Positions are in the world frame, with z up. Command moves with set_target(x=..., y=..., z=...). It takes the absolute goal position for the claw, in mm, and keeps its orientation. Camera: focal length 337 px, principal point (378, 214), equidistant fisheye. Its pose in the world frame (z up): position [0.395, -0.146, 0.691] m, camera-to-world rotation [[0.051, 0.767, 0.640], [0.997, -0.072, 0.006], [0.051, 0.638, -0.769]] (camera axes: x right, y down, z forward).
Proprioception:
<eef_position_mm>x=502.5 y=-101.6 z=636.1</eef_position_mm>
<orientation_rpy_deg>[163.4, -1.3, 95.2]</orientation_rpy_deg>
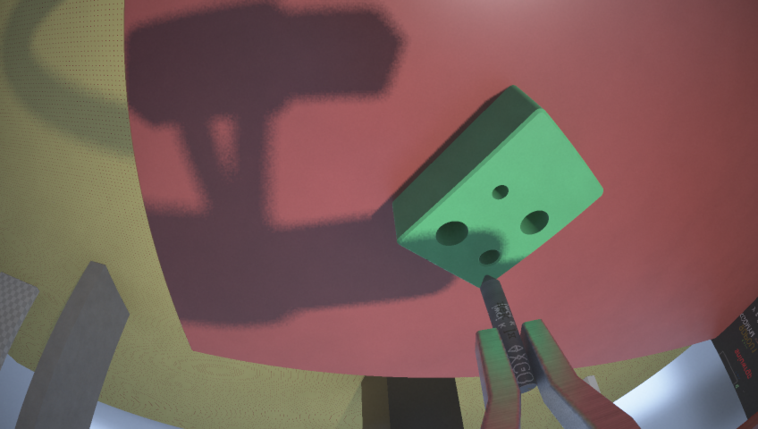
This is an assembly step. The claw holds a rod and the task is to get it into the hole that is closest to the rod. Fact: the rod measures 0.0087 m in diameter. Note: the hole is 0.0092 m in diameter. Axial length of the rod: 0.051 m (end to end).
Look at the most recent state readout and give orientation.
[163.4, -1.3, 95.2]
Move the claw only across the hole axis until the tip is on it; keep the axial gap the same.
set_target(x=498.9, y=-98.9, z=636.1)
